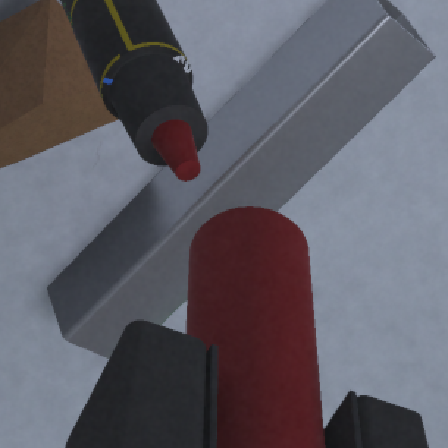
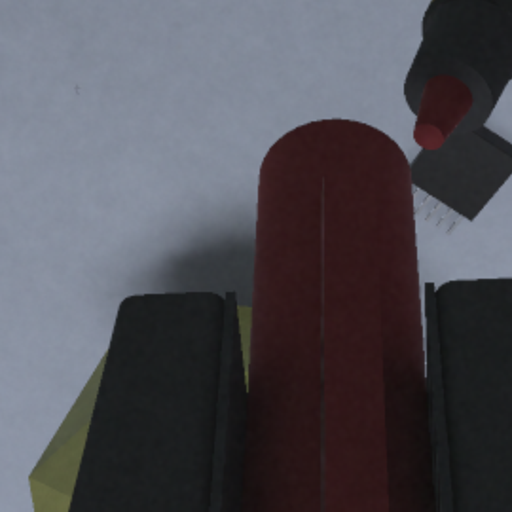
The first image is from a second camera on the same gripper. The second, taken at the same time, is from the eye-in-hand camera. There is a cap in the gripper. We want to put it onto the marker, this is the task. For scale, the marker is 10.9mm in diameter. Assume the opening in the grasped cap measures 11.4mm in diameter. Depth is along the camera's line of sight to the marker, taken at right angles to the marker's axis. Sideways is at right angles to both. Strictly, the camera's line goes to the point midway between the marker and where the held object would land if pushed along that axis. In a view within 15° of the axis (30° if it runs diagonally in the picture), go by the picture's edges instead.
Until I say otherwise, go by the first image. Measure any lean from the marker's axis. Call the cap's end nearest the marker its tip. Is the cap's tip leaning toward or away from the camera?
It's leaning away from the camera.

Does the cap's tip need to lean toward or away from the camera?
It needs to lean toward the camera.

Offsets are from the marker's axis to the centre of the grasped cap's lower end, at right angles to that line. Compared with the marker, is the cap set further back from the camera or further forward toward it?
Further back

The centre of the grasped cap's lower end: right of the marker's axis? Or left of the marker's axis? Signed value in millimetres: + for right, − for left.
2.3

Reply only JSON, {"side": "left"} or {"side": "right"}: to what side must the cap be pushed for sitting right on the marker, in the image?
{"side": "left"}

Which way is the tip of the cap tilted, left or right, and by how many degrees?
Right, 15 degrees
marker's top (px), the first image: (188, 170)
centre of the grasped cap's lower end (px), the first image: (249, 254)
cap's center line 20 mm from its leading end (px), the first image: (251, 360)
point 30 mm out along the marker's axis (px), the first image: (266, 335)
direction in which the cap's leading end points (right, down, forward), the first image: [-0.06, -0.60, 0.80]
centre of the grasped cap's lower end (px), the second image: (335, 179)
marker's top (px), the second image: (428, 136)
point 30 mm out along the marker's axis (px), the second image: (332, 332)
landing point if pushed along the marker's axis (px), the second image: (374, 107)
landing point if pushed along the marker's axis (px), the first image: (219, 193)
